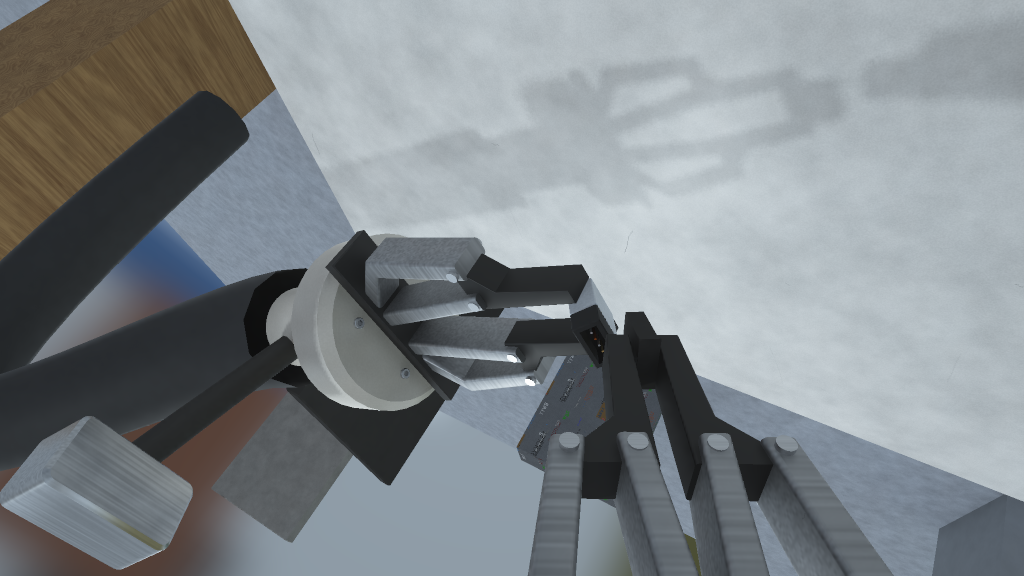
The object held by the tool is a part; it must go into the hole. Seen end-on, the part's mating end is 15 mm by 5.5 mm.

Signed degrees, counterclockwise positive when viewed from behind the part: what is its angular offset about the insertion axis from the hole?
-30
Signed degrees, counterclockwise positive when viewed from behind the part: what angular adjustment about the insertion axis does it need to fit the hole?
+30
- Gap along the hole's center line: 5.7 mm
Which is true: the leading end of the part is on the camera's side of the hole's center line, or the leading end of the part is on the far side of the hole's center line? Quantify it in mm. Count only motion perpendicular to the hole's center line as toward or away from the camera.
7.1 mm to the camera's side
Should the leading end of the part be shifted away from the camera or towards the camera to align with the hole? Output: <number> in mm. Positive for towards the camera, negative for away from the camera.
-7.1
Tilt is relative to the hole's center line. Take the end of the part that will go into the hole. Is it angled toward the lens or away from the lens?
Away from the lens
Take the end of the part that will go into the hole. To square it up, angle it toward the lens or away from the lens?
Toward the lens
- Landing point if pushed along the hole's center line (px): x=628, y=321
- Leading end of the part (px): x=632, y=333
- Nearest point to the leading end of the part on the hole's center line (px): x=600, y=357
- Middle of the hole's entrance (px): x=597, y=345
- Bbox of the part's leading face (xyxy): [620, 311, 643, 354]
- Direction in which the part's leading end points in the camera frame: [-0.06, -0.43, 0.90]
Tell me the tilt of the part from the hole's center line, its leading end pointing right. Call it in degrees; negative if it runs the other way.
-6
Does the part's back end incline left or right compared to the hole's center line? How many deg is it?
6 degrees right
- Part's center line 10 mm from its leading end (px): x=640, y=350
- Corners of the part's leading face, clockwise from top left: x=625, y=311, x=643, y=311, x=638, y=354, x=620, y=354
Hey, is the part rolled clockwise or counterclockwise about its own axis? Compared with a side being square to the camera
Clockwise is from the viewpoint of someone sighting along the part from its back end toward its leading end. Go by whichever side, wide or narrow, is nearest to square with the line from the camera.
Clockwise
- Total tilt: 10 degrees
